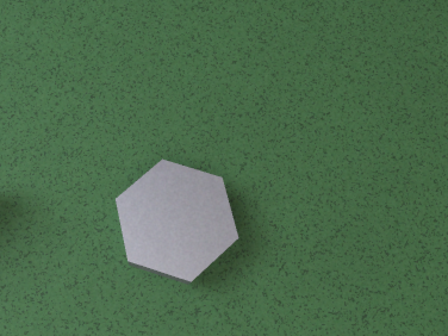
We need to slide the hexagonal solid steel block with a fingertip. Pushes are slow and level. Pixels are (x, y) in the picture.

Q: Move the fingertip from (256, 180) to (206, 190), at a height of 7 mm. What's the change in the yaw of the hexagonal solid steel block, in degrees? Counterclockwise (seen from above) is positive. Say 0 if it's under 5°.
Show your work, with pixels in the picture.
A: In the picture, it goes mostly left.
The center of mass is at (175, 221).
The push's line passes above the center of mass.
Pushing left, above the center of mass, turns it counterclockwise.
Answer: 10
